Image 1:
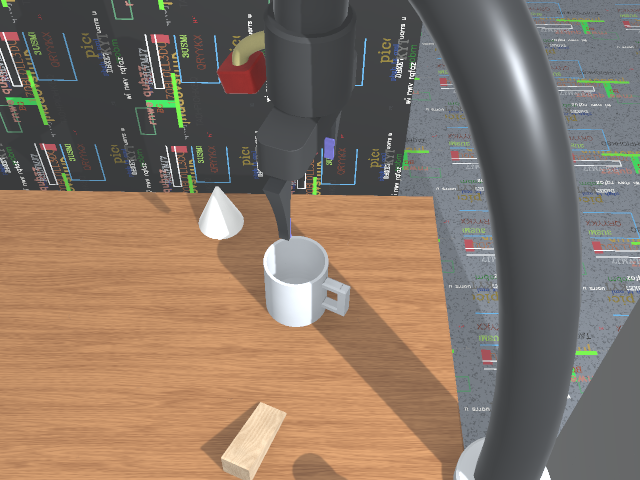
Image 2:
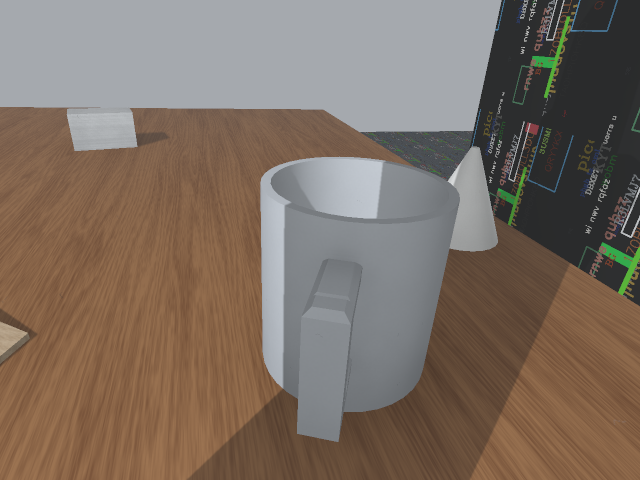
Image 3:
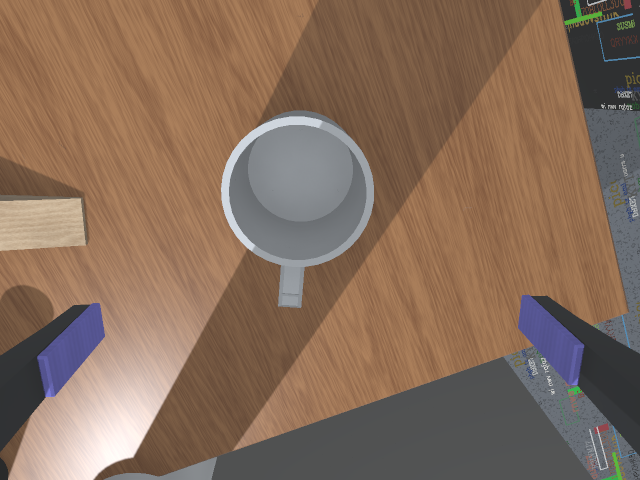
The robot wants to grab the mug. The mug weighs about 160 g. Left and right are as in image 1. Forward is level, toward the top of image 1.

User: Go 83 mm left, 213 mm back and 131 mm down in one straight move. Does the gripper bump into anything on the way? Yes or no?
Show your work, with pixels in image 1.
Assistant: Path of the gripper's tip: [308, 195] to [214, 461]
Height above the table: 176 mm to 45 mm
Nothing is in the way.
Answer: No
